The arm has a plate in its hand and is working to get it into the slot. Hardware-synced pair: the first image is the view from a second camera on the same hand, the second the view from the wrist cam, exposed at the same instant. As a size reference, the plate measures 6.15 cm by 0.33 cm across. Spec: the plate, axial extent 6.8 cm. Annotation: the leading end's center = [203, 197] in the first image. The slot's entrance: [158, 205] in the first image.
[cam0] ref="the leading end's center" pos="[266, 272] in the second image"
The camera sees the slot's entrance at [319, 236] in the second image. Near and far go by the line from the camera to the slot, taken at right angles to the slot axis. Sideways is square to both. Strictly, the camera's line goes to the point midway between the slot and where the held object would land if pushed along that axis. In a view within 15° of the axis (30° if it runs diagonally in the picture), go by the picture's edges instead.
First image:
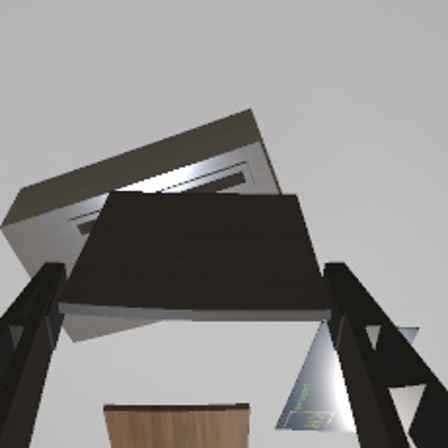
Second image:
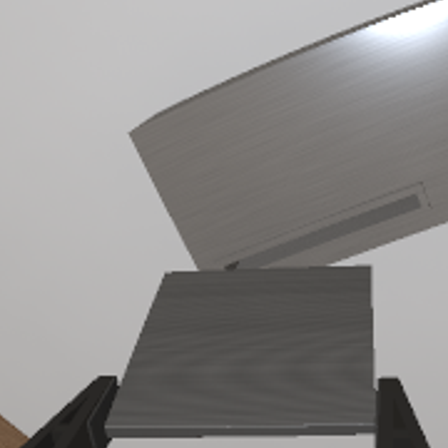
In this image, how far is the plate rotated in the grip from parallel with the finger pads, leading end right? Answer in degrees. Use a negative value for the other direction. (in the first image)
3
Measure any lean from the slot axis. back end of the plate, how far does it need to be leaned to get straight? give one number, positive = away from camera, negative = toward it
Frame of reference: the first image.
+7°
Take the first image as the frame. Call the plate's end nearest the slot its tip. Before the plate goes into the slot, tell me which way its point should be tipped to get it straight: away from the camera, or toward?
Toward
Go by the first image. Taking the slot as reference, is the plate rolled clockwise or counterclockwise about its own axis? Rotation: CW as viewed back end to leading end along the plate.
clockwise
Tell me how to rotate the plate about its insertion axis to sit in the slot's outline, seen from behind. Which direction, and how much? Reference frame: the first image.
Counterclockwise, 21 degrees
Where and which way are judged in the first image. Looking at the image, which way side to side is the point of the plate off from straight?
Right
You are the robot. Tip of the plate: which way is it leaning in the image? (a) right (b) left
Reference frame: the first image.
a
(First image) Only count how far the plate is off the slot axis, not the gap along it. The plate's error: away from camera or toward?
Toward the camera.
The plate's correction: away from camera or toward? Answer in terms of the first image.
Away from the camera.
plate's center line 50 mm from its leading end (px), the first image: [196, 274]
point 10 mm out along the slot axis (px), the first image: [157, 220]
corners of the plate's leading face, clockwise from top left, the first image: [110, 190], [296, 193], [295, 202], [110, 199]
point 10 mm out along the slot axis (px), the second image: [316, 249]
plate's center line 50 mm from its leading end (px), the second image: [246, 380]
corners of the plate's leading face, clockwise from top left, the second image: [165, 271], [371, 264], [371, 274], [167, 281]
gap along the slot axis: 8 mm
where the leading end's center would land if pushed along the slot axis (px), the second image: [271, 262]
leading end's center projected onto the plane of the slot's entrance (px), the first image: [202, 185]
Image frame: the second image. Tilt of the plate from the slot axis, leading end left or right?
left
